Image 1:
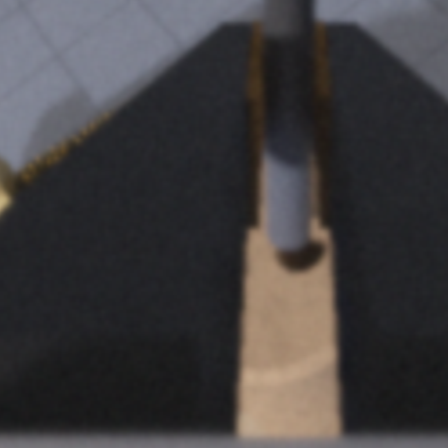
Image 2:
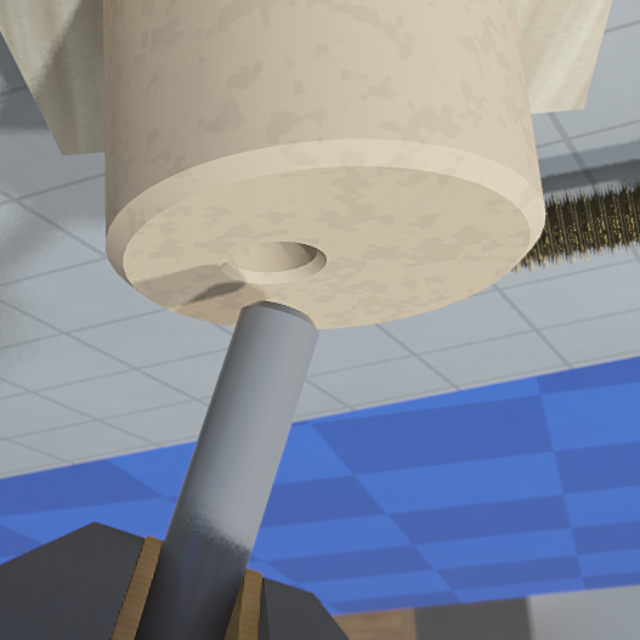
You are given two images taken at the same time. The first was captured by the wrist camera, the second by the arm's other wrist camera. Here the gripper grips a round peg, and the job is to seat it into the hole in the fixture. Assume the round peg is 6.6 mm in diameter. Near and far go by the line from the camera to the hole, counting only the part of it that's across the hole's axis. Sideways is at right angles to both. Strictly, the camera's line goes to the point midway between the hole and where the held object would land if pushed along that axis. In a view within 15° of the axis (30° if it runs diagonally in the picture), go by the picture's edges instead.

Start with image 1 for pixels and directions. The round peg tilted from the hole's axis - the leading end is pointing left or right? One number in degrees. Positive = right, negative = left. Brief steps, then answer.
Leading end at [289, 234]
30 mm back along its center line: [289, 86]
If it were straight, that would be at [208, 120]
The difference has a component of 85.1 px right
At about 7.92 px/mm, that's 85.1 / 7.92 = 10.7 mm
Its back end leans asin(10.7 / 30) = 21° that way, so its leading end points left
Answer: -21
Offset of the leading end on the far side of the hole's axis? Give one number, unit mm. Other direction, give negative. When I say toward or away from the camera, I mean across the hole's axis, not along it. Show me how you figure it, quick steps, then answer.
Image 1: leading end at [289, 234], hole at [302, 244]
Image 2: leading end at [283, 313], hole at [273, 263]
Let g be the gap along the axis, d the offset away from image 1's camera, and s the offset to the right in image 1
s ≈ -0.7 mm
In image 1 it looks 2.3 mm out along the axis: 0.56 g + 0.83 d = 2.3
In image 2 it looks 4.0 mm out along the axis: 0.92 g + 0.37 d + 0.14 s = 4.0
Solving: g = 4.6 mm, d = -0.3 mm
Answer: -0.3
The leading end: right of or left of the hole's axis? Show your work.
Leading end at [289, 234], hole at [302, 244]
Gap along the axis ≈ 4.6 mm
Pushed straight in, it lands at [299, 249]
Its miss has a component of 4.8 px left
Scale that way ≈ 6.94 px/mm
Offset = 4.8 / 6.94 = 0.7 mm
Answer: Left
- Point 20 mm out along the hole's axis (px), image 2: [288, 504]
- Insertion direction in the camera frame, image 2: [-0.06, -0.92, 0.38]
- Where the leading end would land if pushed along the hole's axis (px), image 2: [279, 260]
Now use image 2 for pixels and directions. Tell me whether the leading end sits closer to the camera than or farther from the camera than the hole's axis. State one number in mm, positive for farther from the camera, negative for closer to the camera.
-0.5
